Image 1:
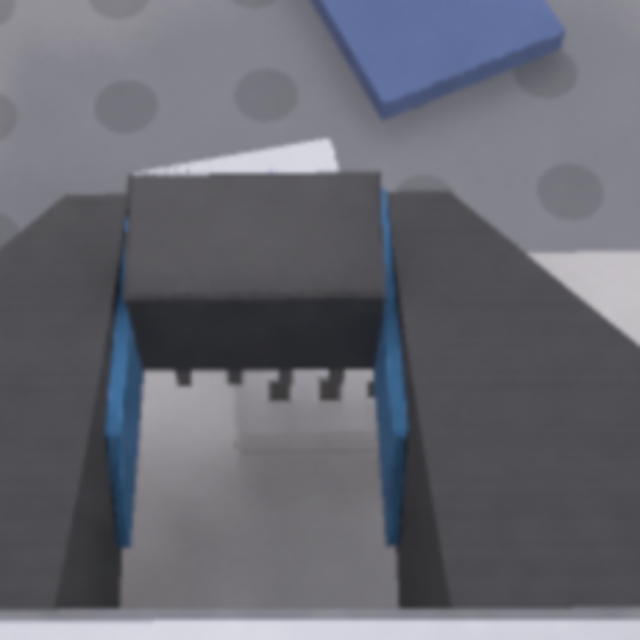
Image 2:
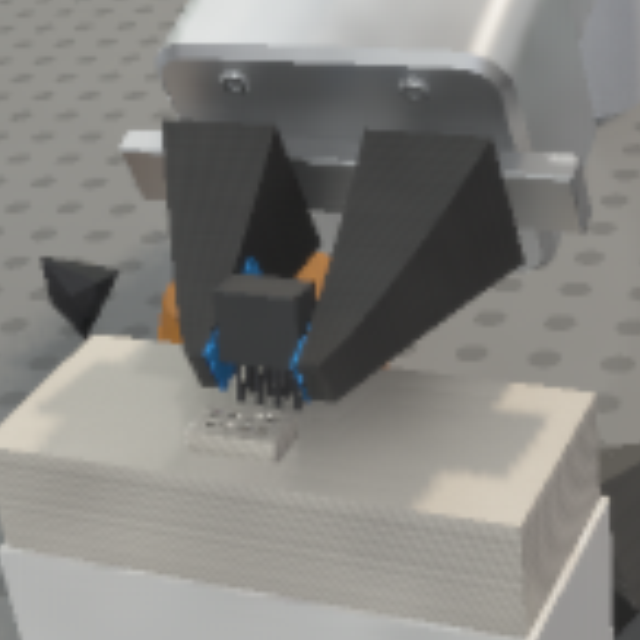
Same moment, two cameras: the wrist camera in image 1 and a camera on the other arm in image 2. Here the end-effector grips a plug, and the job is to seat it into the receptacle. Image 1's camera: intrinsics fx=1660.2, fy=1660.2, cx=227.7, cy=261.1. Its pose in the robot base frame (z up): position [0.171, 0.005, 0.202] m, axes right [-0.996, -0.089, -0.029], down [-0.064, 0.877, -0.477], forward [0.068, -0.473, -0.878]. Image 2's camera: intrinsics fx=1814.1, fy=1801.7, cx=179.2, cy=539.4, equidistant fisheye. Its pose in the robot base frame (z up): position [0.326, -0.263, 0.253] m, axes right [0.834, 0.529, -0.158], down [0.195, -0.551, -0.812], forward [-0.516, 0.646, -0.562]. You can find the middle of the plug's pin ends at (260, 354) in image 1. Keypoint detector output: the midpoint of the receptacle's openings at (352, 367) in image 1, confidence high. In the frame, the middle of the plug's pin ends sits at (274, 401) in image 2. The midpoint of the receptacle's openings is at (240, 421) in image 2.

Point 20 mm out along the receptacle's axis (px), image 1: (364, 230)
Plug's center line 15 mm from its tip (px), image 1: (256, 273)
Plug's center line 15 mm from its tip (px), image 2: (266, 320)
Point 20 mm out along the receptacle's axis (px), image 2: (223, 320)
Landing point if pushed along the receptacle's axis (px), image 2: (277, 423)
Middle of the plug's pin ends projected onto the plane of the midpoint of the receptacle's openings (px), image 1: (261, 380)
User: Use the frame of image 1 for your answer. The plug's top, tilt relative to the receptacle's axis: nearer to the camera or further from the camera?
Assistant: Nearer
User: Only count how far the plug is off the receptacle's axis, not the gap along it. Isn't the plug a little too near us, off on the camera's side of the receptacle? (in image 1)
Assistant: Yes
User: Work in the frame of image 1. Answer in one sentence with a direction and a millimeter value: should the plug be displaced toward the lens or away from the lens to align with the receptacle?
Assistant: It should be displaced 1.3 mm away from the lens.
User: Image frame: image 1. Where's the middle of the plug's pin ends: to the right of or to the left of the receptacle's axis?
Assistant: Left
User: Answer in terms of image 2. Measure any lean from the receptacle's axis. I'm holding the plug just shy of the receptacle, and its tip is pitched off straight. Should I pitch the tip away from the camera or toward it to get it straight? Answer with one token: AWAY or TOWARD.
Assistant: AWAY
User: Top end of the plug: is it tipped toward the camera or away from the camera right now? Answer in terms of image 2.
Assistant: away
